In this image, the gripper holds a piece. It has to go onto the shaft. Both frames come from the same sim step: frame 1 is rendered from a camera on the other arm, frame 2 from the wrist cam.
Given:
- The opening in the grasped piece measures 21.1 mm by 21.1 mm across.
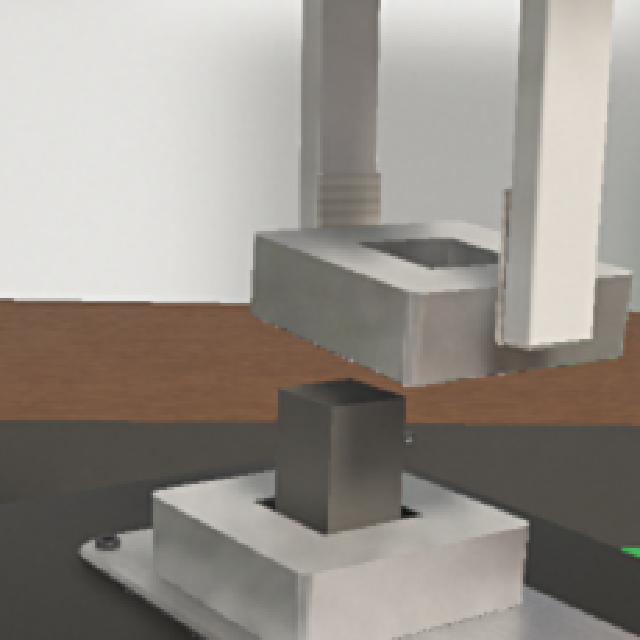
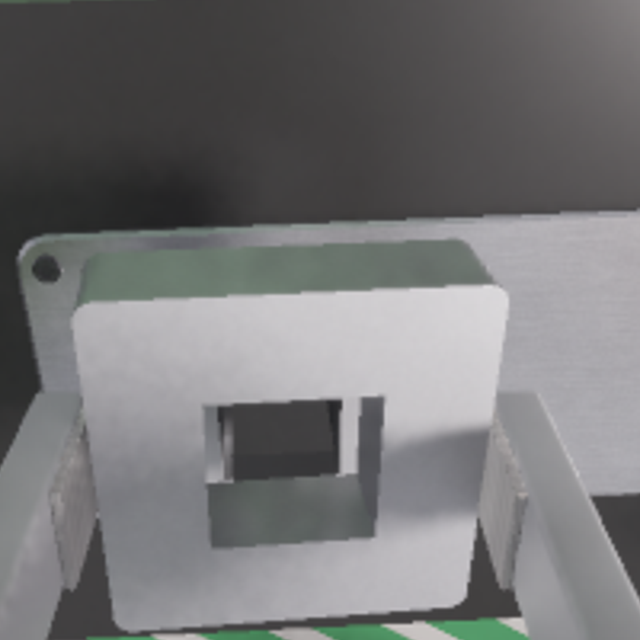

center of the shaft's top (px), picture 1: (342, 392)
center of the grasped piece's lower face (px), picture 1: (432, 334)
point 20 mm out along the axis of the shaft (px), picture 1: (347, 273)
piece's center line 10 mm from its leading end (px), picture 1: (438, 278)
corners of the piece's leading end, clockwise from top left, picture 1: (245, 313), (452, 294), (627, 357), (407, 387)
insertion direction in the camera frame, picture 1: [-0.04, 0.96, 0.29]
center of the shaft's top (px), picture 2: (284, 495)
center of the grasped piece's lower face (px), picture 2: (281, 414)
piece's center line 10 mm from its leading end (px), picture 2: (290, 455)
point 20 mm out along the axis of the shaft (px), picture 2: (289, 582)
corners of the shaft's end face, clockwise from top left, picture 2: (231, 455), (334, 451), (334, 532), (237, 537)
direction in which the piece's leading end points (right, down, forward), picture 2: [-0.11, -0.55, 0.83]
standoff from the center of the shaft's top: 8.1 mm
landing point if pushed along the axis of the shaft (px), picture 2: (279, 384)
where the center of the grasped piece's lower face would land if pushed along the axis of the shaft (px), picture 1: (430, 380)
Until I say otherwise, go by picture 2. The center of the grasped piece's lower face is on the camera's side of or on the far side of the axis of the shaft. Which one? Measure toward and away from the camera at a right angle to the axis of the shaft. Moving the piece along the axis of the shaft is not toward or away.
camera's side
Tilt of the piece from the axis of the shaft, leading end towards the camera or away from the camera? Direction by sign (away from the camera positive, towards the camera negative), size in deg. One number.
-1
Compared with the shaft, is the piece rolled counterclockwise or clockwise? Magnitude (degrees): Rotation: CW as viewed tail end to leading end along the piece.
clockwise, 2°
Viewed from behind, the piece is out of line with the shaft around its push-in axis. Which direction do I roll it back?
Counterclockwise
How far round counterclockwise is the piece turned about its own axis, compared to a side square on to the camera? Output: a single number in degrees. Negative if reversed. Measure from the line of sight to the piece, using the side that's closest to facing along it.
-10
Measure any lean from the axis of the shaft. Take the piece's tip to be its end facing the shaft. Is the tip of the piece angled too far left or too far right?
Too far left
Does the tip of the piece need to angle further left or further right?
Further right
